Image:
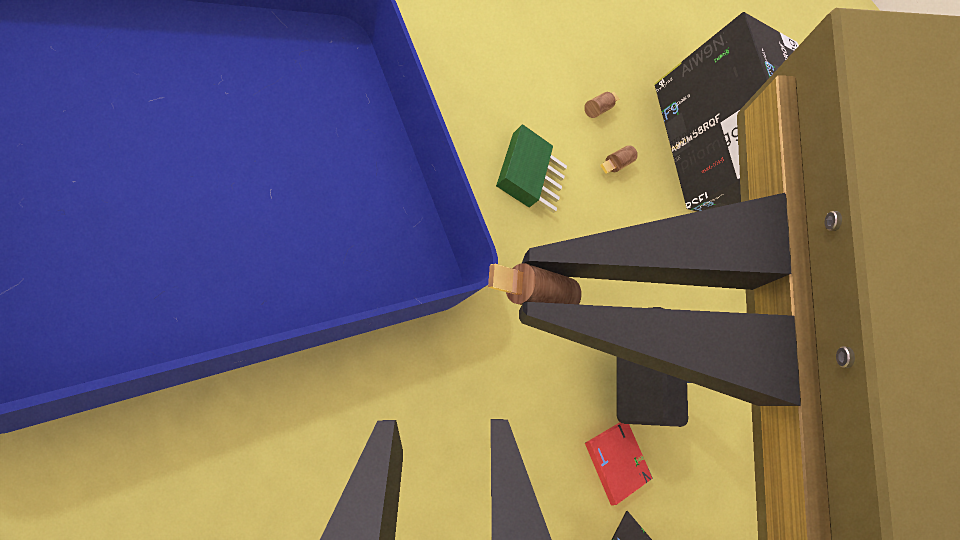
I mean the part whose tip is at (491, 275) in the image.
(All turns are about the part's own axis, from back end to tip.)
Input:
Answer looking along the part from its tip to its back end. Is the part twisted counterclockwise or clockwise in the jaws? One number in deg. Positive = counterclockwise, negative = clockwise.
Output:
-2
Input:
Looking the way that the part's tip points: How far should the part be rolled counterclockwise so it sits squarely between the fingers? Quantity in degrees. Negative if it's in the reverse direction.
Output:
-2
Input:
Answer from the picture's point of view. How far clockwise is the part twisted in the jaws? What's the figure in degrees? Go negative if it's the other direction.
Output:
2
